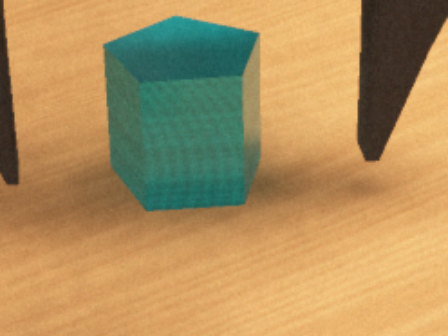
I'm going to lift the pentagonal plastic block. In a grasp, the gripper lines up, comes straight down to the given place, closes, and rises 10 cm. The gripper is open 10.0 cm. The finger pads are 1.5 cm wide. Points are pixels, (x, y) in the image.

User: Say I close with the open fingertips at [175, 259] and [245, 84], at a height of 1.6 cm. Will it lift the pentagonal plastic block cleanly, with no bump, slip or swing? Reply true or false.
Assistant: true
